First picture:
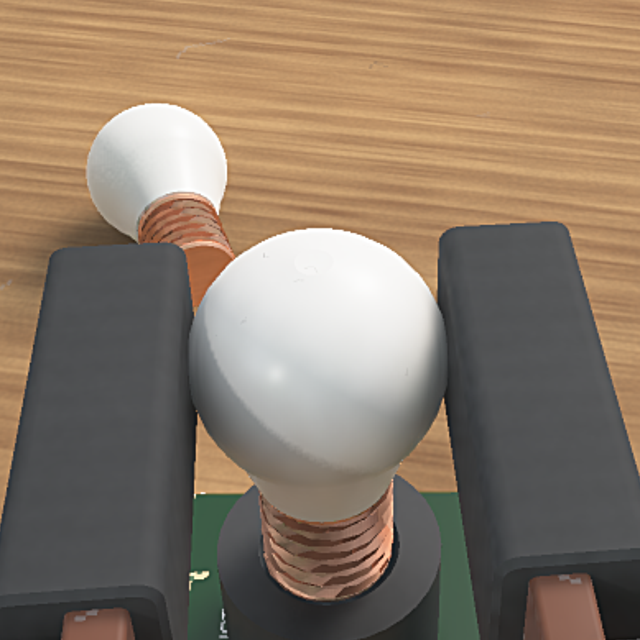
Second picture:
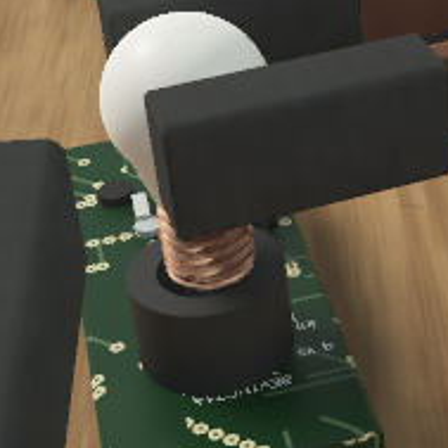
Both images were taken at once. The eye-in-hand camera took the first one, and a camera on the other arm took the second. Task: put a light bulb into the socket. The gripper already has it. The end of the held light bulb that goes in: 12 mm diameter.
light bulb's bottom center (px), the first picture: x=329, y=550
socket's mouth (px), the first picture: x=329, y=544
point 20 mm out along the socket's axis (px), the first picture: x=321, y=397
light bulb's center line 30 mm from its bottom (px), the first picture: x=316, y=316
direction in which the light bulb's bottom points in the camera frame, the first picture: [-0.01, 0.78, 0.63]
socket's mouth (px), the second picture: x=205, y=267
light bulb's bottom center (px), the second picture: x=211, y=264
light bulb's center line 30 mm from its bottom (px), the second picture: x=182, y=62
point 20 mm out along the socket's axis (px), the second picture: x=186, y=136
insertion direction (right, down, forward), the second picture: [0.05, 0.88, 0.48]
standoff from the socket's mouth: 0.2 mm
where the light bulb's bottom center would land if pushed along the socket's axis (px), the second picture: x=211, y=265
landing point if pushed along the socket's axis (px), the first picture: x=329, y=551
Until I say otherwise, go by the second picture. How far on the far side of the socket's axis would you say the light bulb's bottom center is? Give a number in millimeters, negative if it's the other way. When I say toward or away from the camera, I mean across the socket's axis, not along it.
0.1
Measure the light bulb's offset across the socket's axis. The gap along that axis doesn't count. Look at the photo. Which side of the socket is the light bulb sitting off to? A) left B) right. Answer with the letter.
B
